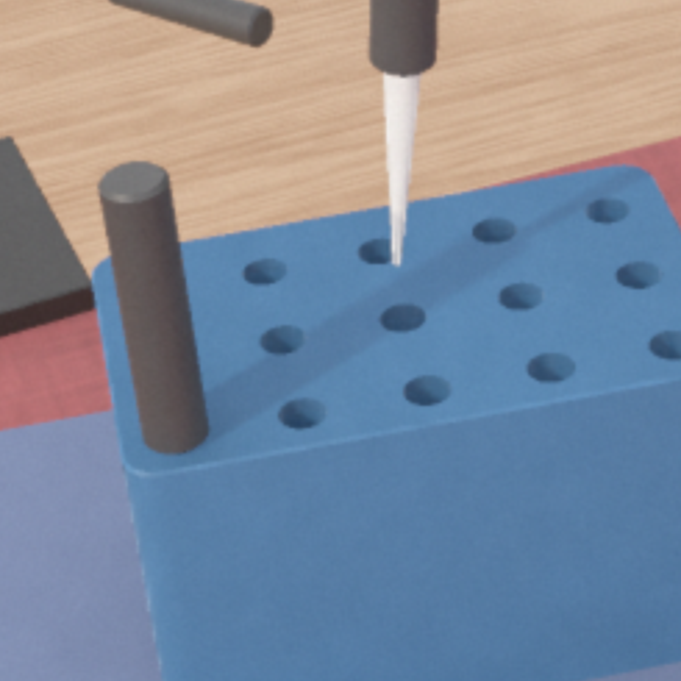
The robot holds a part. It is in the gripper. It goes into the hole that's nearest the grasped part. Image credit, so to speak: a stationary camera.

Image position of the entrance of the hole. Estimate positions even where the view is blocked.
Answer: (402,318)
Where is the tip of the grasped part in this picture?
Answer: (396,262)
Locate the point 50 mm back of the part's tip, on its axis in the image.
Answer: (402,53)
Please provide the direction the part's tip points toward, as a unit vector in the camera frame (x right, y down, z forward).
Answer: [-0.01, 0.81, 0.58]
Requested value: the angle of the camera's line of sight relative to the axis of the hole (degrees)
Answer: 54°
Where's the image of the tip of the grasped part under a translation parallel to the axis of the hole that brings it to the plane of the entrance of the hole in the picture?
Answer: (401,304)
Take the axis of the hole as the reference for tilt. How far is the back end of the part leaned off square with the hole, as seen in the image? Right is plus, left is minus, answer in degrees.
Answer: 6°
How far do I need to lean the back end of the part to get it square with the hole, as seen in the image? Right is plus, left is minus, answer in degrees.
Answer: -6°
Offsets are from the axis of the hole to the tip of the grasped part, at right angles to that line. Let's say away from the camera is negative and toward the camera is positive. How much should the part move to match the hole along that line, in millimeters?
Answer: +4.9 mm
